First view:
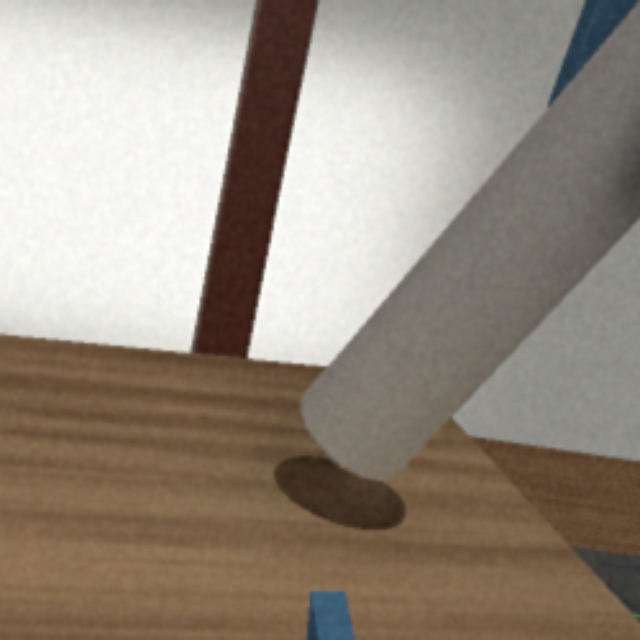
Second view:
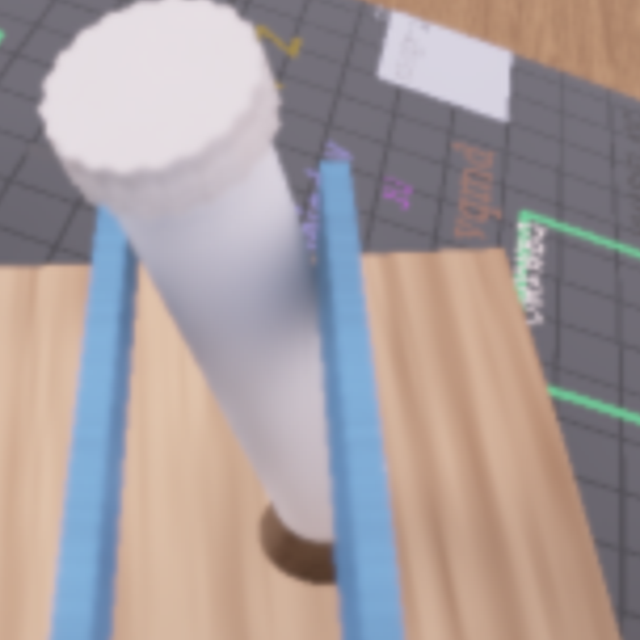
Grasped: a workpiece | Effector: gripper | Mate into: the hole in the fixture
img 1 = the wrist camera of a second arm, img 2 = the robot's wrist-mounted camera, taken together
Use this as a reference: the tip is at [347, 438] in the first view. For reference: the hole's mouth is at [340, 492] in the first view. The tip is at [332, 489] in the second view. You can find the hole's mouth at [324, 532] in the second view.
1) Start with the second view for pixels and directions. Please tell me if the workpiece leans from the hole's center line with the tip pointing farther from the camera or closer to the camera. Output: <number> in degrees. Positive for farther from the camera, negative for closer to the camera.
+15
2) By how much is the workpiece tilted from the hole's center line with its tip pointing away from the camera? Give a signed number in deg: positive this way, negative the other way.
+15
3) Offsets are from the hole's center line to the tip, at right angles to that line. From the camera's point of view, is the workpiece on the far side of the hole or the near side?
The far side
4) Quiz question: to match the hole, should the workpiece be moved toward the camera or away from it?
Toward it
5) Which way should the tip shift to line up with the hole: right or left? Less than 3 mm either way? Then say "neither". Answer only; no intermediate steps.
neither
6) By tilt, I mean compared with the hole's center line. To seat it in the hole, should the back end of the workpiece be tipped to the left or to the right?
right
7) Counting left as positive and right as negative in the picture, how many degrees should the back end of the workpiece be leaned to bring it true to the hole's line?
-13°
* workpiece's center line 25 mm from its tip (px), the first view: [457, 315]
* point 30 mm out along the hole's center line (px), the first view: [411, 307]
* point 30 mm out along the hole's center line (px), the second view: [335, 402]
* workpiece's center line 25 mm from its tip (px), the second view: [298, 414]
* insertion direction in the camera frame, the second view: [0.00, 0.79, 0.62]
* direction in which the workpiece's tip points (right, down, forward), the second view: [0.25, 0.60, 0.76]
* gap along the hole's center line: 8.5 mm
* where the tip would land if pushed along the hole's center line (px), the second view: [329, 523]
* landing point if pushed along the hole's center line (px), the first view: [328, 487]
